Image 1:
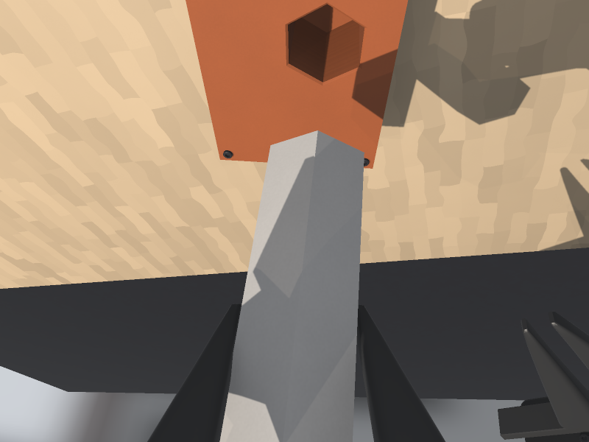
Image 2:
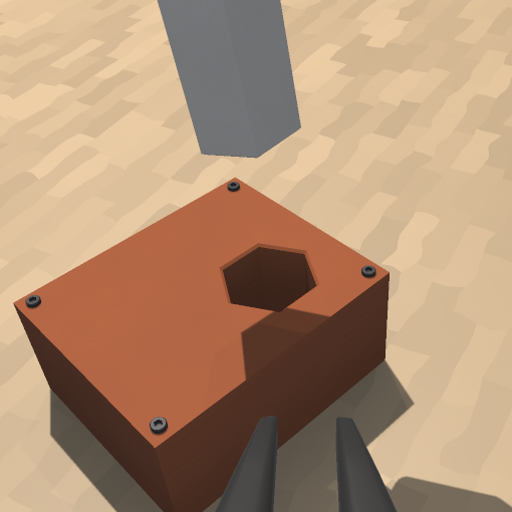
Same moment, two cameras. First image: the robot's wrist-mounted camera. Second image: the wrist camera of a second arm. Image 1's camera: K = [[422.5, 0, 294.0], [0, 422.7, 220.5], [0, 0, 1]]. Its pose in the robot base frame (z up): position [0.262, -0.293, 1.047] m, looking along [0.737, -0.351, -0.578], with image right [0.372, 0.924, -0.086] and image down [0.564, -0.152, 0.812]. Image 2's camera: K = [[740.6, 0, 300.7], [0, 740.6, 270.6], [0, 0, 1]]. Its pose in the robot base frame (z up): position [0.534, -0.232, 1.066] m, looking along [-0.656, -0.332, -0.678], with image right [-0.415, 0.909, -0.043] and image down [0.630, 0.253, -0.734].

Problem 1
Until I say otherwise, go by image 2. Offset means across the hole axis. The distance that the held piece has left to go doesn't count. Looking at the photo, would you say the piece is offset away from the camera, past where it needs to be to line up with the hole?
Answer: No
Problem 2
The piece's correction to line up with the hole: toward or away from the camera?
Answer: Away
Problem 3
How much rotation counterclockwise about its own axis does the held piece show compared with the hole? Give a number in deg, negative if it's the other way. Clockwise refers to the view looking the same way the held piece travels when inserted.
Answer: 0
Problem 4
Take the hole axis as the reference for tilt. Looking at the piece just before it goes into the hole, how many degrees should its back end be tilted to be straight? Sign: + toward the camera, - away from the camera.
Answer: -2°
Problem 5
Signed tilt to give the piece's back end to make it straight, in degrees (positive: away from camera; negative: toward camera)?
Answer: +2°
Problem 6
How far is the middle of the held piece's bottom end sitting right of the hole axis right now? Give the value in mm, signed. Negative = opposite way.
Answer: -2
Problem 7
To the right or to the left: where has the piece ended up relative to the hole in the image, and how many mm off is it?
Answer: To the left, 2 mm
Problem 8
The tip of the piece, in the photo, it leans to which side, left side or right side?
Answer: right
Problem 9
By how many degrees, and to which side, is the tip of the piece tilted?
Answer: 6° to the right
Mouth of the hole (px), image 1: [324, 47]
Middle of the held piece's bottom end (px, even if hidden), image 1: [316, 162]
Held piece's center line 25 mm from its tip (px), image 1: [309, 224]
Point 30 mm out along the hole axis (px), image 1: [321, 91]
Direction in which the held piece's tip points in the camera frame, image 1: [0.11, -0.86, 0.49]
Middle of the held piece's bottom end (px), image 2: [246, 127]
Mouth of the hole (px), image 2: [268, 276]
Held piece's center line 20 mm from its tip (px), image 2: [233, 70]
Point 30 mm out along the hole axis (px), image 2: [262, 212]
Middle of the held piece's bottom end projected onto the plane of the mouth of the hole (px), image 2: [262, 280]
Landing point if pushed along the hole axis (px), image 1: [324, 54]
